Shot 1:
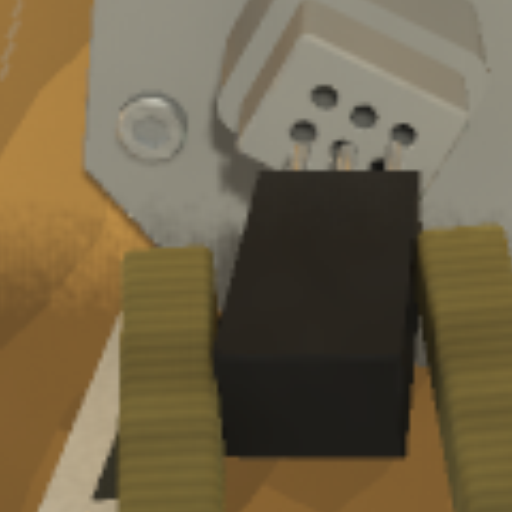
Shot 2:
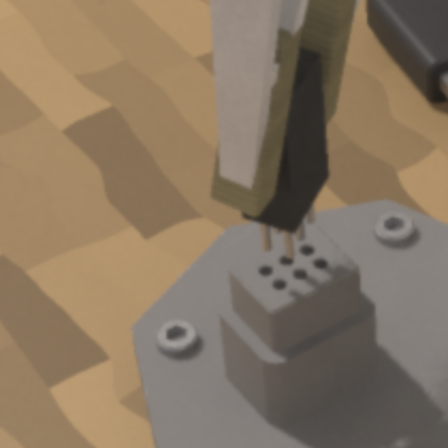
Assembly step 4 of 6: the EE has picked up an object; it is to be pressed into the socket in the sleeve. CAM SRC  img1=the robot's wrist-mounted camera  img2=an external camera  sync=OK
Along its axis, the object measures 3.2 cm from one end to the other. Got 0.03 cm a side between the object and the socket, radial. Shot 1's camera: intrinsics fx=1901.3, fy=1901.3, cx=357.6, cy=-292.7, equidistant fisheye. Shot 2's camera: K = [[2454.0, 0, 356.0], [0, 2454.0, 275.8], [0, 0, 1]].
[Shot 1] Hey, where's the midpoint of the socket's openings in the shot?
(353, 135)
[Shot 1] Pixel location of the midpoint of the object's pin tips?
(349, 170)
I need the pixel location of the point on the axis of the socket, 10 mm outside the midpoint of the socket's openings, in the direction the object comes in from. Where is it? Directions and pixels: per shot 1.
(353, 192)
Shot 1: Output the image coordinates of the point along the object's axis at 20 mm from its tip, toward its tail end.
(326, 309)
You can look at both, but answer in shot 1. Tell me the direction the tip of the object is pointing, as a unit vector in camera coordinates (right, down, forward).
[0.07, -0.24, 0.97]
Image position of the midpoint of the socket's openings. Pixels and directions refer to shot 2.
(293, 266)
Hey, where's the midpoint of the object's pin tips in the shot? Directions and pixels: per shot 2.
(289, 233)
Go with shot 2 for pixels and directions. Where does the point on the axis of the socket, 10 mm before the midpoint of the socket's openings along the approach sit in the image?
(290, 215)
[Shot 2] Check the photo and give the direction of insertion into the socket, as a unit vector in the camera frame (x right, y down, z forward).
[0.03, 0.71, 0.70]
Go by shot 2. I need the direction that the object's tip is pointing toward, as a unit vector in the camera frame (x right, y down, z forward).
[0.04, 0.65, 0.76]
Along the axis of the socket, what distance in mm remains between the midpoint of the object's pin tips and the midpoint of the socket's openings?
7 mm
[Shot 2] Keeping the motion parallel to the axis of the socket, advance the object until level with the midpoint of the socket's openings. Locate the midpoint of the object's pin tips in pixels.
(291, 267)
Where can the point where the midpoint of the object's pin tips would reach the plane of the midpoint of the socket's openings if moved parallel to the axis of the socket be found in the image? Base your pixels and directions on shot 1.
(349, 133)
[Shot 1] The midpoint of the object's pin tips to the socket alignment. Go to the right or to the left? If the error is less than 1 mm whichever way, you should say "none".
none
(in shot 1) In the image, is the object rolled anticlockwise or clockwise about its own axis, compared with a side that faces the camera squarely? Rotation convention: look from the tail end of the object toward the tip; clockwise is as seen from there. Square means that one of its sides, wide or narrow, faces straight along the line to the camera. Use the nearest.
anticlockwise
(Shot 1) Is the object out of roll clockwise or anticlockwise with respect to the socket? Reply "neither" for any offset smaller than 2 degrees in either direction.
anticlockwise
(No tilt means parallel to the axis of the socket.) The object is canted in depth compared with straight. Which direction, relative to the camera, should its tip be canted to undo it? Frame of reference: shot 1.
Away from the camera
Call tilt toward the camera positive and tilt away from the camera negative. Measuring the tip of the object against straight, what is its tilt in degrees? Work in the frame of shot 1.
+2°
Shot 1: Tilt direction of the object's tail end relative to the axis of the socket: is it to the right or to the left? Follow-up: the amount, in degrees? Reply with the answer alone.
5 degrees left
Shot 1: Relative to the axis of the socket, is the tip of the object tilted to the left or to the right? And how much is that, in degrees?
5 degrees right
